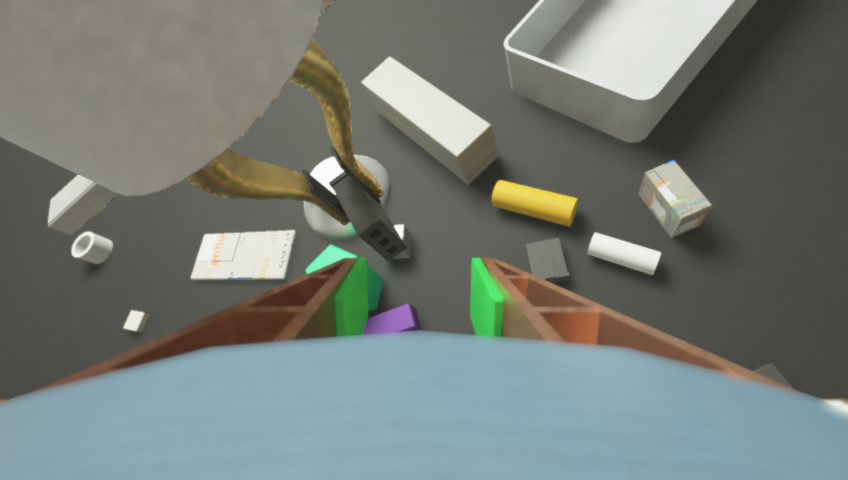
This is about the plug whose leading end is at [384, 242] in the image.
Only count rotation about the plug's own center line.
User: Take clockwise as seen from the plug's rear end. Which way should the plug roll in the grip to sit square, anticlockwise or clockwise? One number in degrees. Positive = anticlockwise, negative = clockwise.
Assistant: -4
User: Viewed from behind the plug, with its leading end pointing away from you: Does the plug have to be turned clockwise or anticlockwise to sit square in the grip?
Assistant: Clockwise
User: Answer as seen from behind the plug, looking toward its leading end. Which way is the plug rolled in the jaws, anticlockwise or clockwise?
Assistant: Anticlockwise
